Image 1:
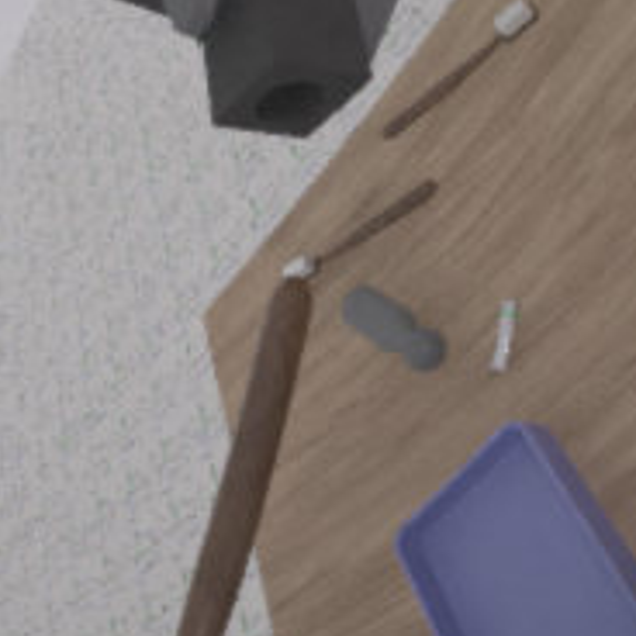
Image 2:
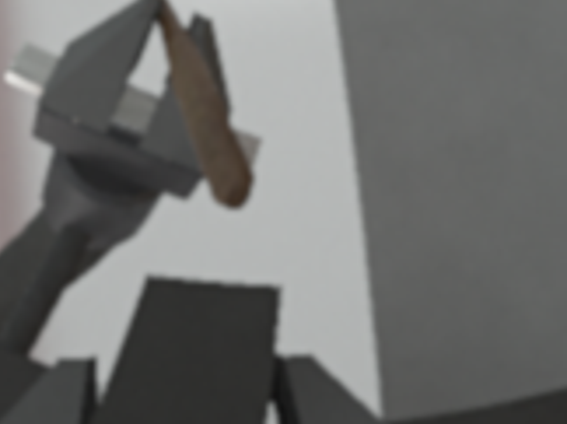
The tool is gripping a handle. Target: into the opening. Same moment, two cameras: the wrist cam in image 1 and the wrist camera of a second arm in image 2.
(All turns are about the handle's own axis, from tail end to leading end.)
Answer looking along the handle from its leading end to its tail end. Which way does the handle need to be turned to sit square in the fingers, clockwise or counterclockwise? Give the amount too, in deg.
0.6° clockwise
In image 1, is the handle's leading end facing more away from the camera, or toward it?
Away
